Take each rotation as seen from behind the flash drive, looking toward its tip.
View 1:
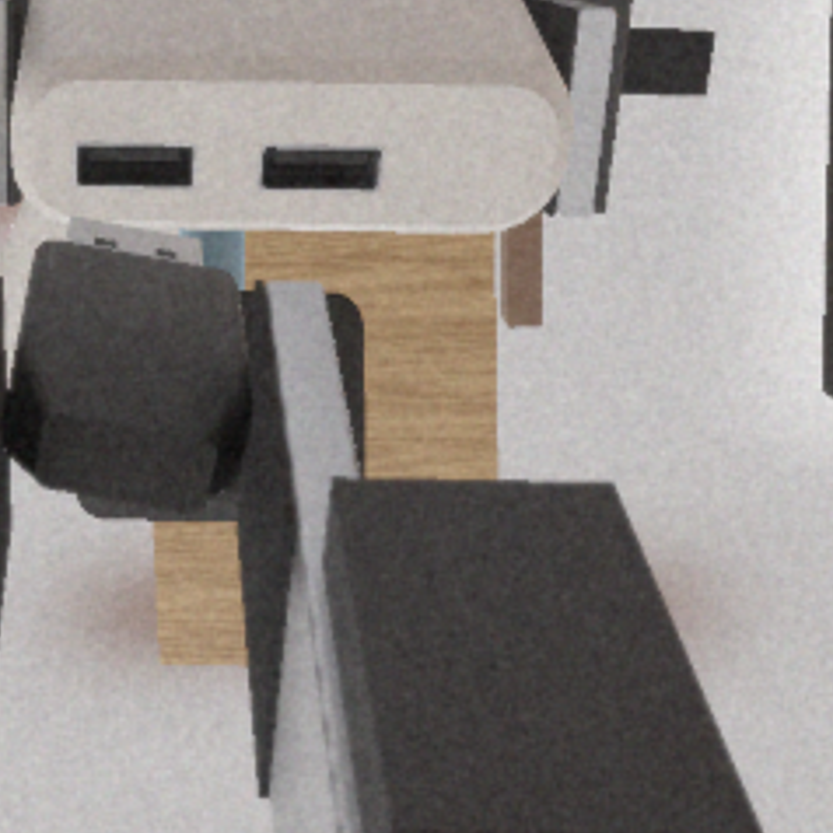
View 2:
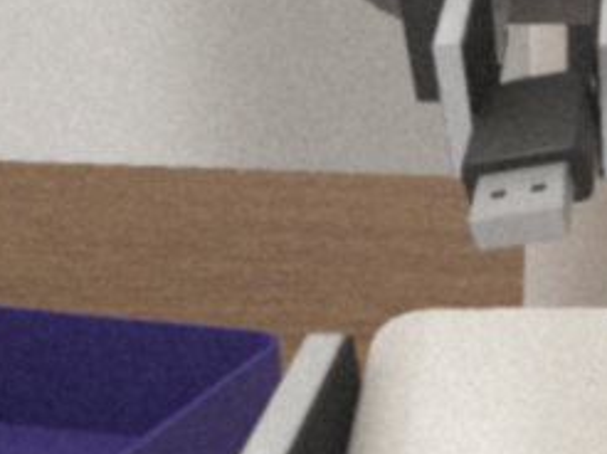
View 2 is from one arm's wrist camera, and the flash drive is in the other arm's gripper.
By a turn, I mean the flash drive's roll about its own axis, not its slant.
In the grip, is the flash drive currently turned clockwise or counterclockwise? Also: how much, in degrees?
clockwise, 10°
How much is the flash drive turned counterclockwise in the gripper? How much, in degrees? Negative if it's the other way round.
-10
